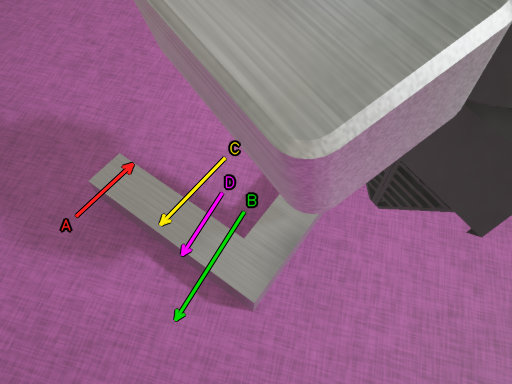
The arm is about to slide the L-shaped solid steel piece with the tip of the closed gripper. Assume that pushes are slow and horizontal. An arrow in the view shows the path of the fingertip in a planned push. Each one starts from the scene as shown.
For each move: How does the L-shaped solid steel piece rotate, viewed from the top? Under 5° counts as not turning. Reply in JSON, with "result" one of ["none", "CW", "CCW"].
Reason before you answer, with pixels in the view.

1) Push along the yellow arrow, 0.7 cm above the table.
Center of mass: (242, 212)
Path: (224, 158) to (161, 223)
Looking along the push, its line passes 3.8 cm right of the center of mass.
Pushing on the right turns it counterclockwise.
Answer: {"result": "CCW"}

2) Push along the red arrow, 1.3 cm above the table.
Center of mass: (242, 212)
Path: (76, 215) to (132, 164)
Looking along the push, its line passes 8.3 cm left of the center of mass.
Pushing on the left turns it clockwise.
Answer: {"result": "CW"}
